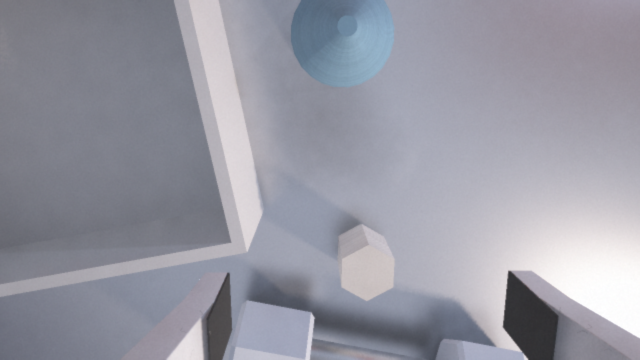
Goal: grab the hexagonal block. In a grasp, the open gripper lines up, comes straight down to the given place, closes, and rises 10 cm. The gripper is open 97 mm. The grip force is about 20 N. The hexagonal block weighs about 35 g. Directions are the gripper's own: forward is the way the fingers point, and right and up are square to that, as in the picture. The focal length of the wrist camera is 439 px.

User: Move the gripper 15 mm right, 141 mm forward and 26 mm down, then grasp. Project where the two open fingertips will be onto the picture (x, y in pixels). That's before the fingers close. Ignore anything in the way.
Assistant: (292, 237) and (435, 236)

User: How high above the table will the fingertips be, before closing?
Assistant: 15 mm

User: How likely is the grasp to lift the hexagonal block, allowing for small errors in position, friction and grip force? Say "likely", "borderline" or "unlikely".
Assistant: likely

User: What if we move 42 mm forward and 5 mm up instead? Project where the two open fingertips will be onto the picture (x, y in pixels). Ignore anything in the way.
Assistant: (247, 246) and (465, 245)

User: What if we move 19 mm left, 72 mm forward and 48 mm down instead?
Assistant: (223, 319) and (404, 318)
